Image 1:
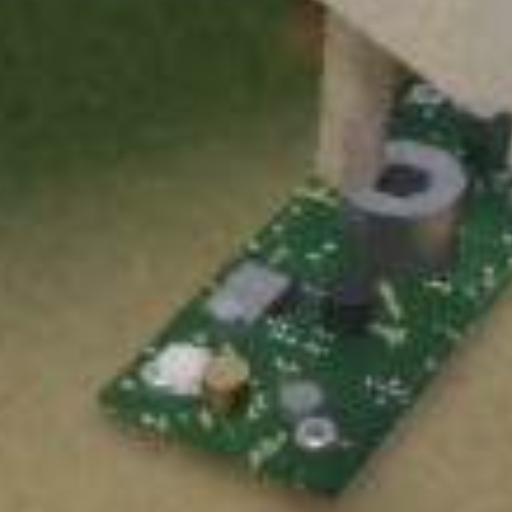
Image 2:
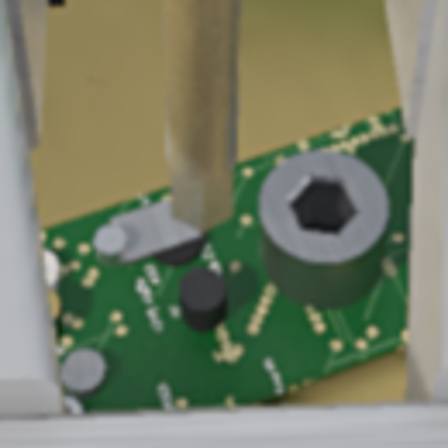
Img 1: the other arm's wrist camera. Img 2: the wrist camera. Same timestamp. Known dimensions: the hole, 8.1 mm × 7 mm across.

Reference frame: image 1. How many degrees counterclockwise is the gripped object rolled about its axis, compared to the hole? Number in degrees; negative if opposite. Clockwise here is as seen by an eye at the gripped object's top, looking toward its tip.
-18
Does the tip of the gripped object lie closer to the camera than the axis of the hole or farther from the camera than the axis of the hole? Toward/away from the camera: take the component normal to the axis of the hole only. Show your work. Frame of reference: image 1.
Image 1: tip at [349, 174], hole at [400, 177]
Image 2: tip at [200, 204], hole at [323, 204]
Let g be the gap along the axis, d the offset away from image 1's camera, and s the offset to the right in image 1
s ≈ -6.0 mm
In image 1 it looks 0.0 mm out along the axis: 0.81 g + 0.58 d + 0.01 s = 0.0
In image 2 it looks -13.9 mm across the axis (right is positive): 0.63 d + 0.78 s = -13.9
Solving: g = 10.6 mm, d = -14.6 mm
So: closer
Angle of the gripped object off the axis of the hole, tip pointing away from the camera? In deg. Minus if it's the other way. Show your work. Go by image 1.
If it were straight, the gripped object would be seen about 55° from end-on
It's seen about 56° from end-on
Its top leans 56 - 55 = 1° farther from the camera, so its tip points closer to the camera
So: -1
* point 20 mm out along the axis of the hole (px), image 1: [408, 37]
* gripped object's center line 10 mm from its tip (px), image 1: [356, 100]
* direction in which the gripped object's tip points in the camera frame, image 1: [-0.05, 0.83, 0.55]
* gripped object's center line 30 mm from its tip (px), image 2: [203, 35]
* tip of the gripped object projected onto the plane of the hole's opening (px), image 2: [204, 255]
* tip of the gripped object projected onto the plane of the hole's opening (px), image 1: [347, 248]
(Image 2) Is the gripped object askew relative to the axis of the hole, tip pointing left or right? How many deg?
left, 3°
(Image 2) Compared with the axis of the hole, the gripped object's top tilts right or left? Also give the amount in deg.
right, 3°
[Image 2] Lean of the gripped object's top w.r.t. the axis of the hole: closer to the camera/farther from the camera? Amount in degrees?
0°
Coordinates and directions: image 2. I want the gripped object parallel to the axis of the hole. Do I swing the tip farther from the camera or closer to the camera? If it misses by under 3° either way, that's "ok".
ok
